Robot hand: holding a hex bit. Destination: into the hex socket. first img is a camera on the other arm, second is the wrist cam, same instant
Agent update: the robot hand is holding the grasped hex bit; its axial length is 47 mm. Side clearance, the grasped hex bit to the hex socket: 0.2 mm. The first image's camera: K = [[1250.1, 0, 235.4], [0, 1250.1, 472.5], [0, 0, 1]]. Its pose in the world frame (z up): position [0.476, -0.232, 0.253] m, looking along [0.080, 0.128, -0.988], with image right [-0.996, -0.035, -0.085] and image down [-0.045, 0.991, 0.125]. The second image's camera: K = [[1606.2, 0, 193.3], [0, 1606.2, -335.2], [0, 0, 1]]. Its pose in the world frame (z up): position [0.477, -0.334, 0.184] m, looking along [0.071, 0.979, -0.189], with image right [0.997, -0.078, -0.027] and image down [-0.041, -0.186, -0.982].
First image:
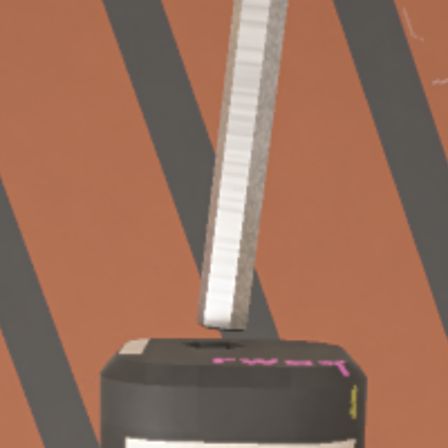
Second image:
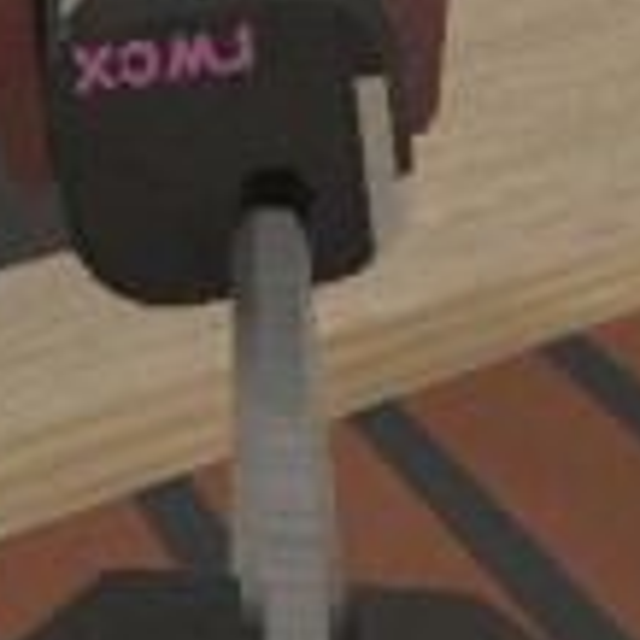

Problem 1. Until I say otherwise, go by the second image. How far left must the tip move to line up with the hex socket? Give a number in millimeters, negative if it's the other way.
-1.0
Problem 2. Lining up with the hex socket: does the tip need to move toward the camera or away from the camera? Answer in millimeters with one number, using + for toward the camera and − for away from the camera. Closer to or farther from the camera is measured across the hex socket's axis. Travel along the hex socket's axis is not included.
1.6
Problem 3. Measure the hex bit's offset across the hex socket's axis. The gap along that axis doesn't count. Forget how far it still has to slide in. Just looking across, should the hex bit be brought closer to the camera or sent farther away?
closer
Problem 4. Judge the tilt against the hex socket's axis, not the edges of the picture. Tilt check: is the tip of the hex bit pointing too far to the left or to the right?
right
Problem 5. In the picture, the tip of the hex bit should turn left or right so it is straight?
left
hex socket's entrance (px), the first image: [213, 345]
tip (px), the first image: [220, 328]
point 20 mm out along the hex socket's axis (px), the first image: [216, 145]
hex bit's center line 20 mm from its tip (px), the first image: [244, 131]
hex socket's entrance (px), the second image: [274, 204]
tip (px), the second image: [270, 238]
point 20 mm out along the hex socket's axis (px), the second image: [317, 346]
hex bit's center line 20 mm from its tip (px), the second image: [278, 391]
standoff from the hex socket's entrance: 1.6 mm
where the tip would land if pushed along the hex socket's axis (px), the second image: [267, 228]
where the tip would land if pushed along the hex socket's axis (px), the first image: [220, 343]
